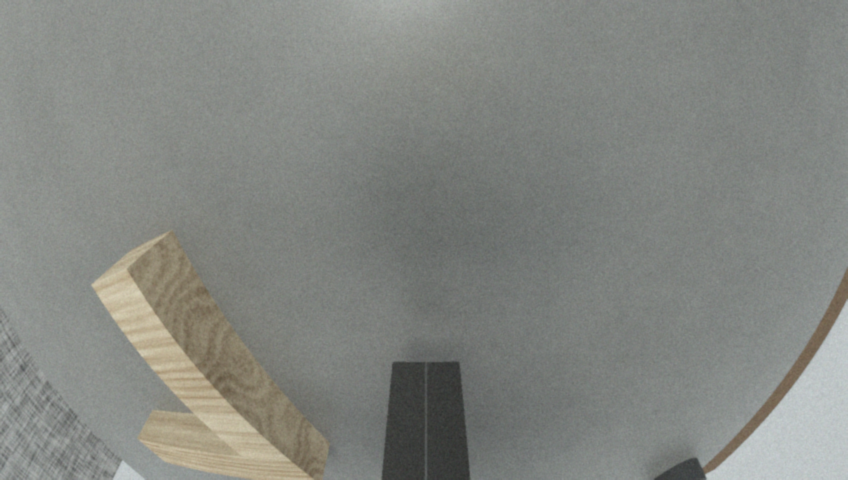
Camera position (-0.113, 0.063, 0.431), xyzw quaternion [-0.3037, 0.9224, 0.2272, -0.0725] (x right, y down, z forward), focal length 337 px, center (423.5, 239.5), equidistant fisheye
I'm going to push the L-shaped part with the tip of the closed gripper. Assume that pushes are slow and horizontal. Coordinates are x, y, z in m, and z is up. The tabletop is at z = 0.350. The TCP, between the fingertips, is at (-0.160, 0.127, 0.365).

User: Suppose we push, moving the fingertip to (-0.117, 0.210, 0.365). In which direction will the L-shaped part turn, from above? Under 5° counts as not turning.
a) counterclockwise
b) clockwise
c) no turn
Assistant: c
